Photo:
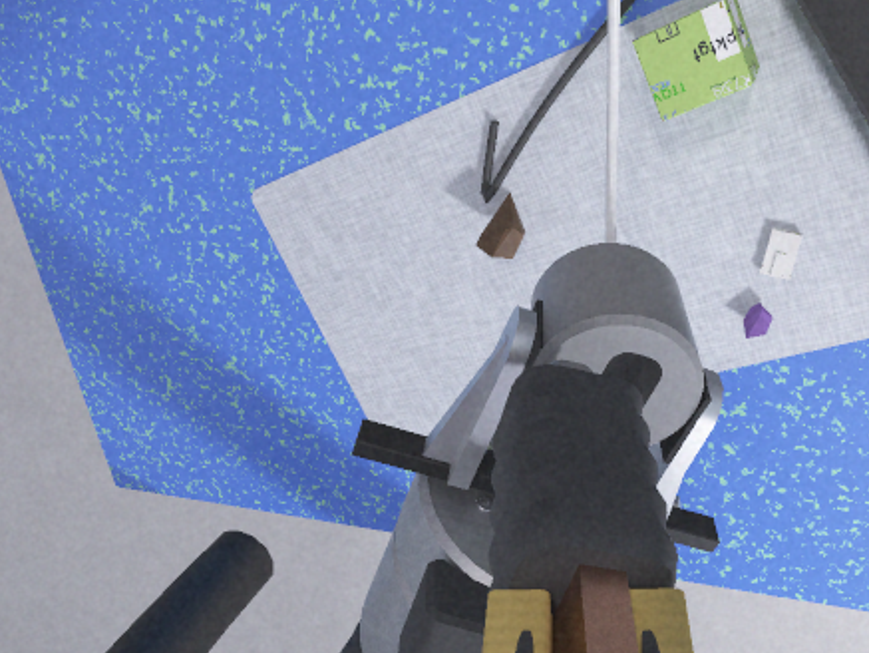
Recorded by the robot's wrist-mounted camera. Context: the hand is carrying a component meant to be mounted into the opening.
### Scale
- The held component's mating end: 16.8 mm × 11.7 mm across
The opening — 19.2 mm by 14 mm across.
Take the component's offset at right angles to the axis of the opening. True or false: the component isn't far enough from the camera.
True
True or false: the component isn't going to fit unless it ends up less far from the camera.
False
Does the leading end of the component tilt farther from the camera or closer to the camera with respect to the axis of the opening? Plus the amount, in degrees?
0°
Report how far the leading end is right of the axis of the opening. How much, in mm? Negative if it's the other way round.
-15.0
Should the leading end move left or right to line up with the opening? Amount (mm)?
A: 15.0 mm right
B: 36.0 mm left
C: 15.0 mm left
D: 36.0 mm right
A
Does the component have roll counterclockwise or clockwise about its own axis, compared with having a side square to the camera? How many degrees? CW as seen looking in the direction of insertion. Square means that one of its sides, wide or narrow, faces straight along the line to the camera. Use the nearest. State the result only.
21° clockwise
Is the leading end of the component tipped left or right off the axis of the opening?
Left
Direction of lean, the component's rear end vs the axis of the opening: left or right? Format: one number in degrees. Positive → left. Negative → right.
-2
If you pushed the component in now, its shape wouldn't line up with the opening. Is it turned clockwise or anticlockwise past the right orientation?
It's turned anticlockwise past it.
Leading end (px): (563, 388)
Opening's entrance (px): (626, 385)
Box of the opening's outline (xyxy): [591, 352, 661, 415]
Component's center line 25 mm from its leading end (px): (570, 467)
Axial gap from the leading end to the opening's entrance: 8.5 mm
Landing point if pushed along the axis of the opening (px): (562, 366)
